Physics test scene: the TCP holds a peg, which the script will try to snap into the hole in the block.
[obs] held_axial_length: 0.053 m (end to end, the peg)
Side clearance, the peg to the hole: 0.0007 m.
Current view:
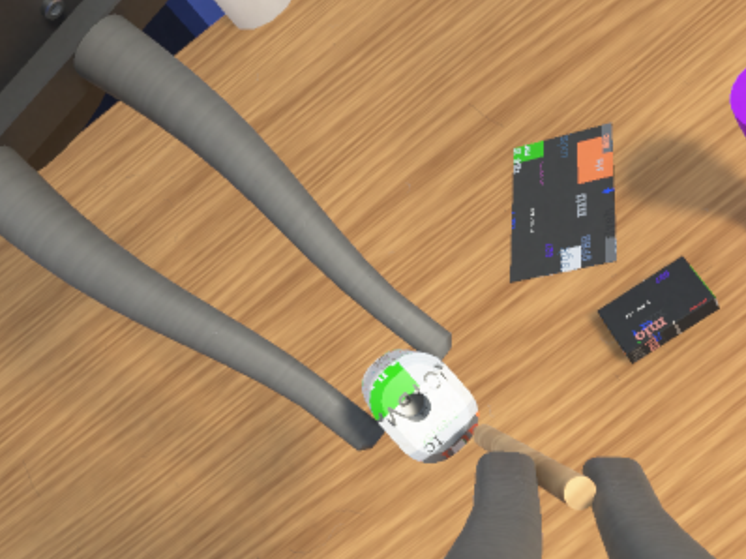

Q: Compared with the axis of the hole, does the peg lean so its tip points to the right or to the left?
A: left
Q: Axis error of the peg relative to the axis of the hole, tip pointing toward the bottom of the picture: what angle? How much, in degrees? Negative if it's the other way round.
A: -1
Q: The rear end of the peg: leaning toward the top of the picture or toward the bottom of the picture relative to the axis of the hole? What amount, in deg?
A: down, 1°
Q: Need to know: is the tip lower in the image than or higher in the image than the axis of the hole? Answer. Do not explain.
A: lower
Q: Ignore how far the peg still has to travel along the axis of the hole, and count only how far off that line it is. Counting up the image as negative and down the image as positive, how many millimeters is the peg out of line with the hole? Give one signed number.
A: +4.3 mm
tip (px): (483, 435)
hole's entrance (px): (416, 407)
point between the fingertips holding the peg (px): (558, 469)
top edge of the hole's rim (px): (416, 392)
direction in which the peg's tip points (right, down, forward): [-0.23, -0.06, 0.97]
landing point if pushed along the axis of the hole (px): (474, 428)
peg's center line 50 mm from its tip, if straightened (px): (555, 481)
